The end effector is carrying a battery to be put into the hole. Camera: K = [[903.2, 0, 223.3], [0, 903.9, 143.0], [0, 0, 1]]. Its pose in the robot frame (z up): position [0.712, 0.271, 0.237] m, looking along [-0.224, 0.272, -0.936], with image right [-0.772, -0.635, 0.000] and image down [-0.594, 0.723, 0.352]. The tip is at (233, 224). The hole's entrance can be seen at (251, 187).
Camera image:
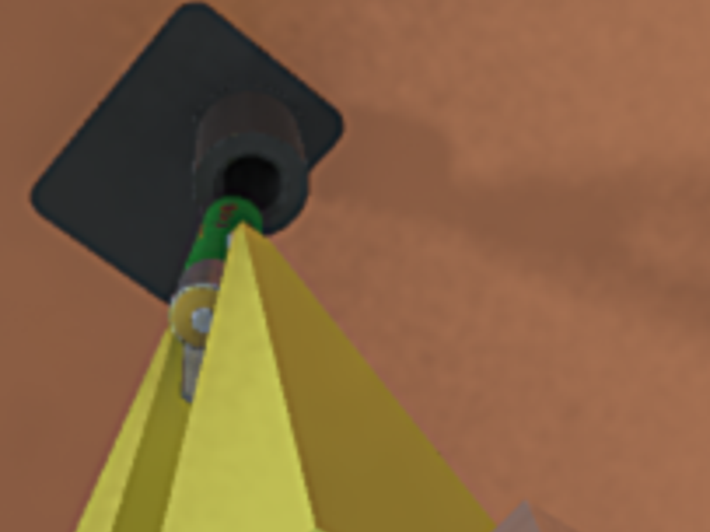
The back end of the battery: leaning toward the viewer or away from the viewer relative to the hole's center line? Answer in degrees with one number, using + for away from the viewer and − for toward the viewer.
-5
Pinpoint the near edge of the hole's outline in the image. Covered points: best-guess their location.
(250, 158)
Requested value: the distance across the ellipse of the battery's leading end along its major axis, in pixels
58
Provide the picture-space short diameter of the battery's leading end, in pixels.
54
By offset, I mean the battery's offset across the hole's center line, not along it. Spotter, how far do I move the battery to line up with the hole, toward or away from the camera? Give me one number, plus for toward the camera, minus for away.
+9 mm
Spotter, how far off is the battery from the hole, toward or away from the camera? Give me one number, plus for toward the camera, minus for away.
-9 mm
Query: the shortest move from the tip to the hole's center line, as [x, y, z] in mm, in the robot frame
[2.6, -9.9, 0.0]
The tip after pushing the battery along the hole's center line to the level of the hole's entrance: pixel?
(233, 222)
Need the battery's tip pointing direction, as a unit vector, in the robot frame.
[-0.14, -0.02, -0.99]
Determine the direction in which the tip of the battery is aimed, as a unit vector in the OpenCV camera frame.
[0.12, -0.28, 0.95]
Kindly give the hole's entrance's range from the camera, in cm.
21.9 cm
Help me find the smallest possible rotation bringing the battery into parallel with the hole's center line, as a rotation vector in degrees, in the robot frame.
[1, -8, 0]
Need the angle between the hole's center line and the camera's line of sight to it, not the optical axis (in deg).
23
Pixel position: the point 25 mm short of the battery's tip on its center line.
(221, 265)
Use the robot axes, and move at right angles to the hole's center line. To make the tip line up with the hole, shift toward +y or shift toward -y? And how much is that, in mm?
10 mm -y
